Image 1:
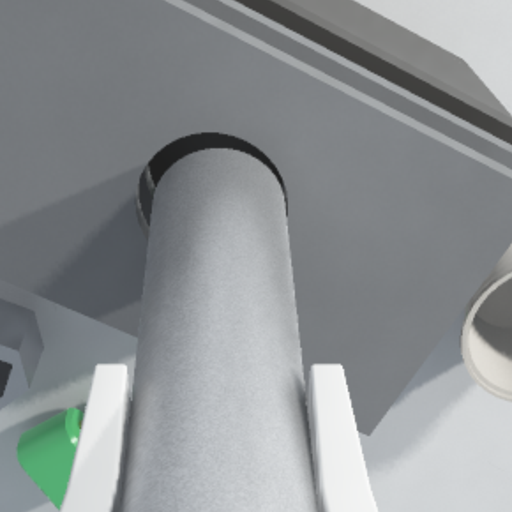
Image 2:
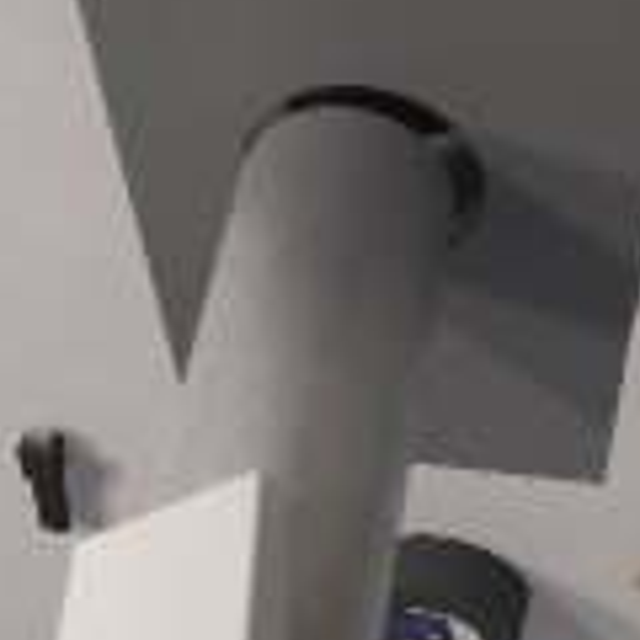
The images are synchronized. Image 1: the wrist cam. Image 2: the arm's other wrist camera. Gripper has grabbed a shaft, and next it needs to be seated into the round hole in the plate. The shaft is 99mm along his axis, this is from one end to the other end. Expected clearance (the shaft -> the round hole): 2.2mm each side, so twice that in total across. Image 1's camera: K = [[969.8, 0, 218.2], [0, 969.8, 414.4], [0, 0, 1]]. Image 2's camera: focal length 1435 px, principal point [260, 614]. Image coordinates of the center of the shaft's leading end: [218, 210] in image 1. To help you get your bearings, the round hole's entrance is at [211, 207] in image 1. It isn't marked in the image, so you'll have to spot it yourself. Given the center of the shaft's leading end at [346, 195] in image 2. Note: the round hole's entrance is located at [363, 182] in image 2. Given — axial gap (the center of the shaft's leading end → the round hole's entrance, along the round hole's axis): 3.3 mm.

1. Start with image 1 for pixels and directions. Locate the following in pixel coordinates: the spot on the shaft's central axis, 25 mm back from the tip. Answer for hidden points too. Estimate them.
[218, 280]
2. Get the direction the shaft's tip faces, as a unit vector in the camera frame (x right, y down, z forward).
[0.00, -0.65, 0.76]
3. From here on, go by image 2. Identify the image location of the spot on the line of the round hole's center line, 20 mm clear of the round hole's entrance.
[332, 310]
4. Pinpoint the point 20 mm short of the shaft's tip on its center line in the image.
[319, 317]
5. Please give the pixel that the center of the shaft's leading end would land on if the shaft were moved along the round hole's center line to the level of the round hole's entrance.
[351, 175]
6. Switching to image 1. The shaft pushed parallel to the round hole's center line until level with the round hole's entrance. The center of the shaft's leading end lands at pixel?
[219, 203]
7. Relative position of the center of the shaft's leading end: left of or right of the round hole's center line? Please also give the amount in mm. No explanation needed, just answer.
1 mm right
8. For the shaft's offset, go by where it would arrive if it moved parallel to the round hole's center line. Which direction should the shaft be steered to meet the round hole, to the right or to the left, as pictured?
It should be steered to the left.
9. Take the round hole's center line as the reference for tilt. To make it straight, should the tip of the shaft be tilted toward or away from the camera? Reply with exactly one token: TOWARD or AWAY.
AWAY
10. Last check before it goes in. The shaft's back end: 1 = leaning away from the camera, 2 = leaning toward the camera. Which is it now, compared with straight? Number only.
1
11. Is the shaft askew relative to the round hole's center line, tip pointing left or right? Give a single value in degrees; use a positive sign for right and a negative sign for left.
-3
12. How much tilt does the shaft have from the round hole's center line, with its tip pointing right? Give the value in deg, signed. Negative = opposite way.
-3
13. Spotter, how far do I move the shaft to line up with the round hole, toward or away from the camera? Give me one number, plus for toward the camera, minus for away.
-1 mm
